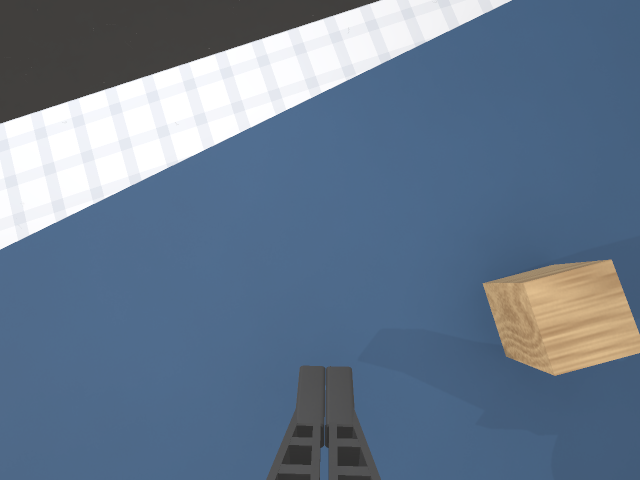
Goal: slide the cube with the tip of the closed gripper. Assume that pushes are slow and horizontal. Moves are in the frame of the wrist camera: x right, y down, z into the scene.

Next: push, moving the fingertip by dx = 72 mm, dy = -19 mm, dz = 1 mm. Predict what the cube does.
It slides along with almost no turn.

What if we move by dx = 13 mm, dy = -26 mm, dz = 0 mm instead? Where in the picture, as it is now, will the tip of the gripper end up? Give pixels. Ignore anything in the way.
[362, 303]
